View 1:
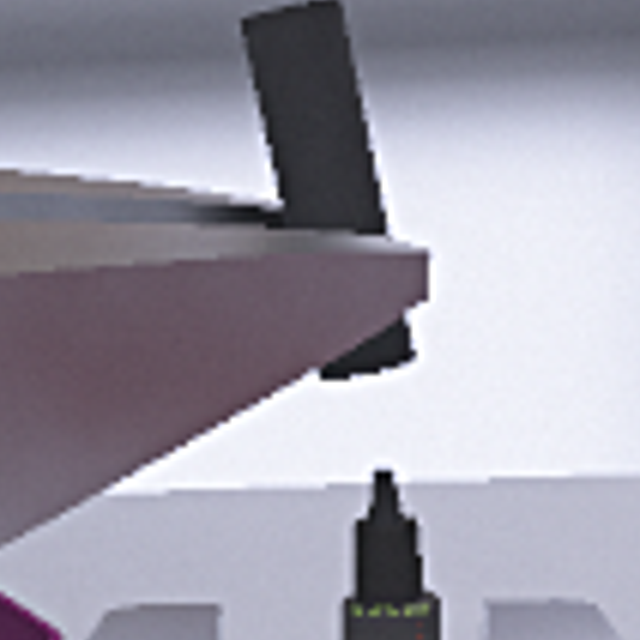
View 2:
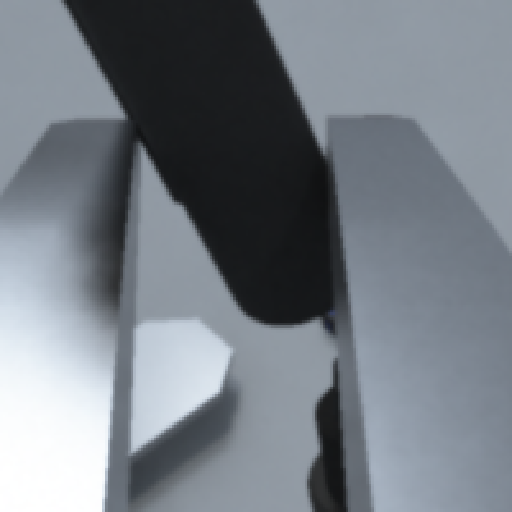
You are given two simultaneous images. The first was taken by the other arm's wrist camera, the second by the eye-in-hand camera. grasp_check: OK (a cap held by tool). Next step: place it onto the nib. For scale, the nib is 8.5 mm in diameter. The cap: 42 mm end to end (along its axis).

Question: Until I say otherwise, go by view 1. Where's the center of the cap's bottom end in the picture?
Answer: [368, 370]
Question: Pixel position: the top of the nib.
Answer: [383, 469]
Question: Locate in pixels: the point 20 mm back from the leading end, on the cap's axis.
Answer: [331, 200]
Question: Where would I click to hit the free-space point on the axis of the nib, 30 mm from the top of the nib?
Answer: [370, 212]
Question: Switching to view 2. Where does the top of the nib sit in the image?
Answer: [346, 364]
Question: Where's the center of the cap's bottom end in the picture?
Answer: [298, 271]
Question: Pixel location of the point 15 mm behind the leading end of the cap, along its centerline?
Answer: [240, 153]
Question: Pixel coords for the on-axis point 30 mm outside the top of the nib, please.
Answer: [293, 103]
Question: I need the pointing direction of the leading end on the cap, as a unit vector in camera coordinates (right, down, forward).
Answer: [0.32, 0.67, 0.67]
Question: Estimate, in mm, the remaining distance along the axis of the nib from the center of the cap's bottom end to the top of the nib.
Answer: 11.5 mm
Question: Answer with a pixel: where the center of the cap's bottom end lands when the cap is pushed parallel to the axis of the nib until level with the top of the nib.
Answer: [318, 362]
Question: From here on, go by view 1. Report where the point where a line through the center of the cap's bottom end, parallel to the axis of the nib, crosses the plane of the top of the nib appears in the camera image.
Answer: [373, 466]
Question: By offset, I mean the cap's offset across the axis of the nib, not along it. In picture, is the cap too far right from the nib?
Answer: No
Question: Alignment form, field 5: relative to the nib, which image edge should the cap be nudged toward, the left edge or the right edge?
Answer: Right edge
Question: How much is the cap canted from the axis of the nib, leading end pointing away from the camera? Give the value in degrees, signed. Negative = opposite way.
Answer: -3
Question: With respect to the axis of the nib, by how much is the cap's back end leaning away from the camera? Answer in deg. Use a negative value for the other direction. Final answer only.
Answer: 3
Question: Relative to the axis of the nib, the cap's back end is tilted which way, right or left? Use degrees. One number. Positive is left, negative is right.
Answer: 9
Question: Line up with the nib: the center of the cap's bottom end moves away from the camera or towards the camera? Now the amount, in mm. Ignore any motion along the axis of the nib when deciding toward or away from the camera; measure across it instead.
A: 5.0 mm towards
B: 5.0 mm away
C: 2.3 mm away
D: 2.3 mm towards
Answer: D
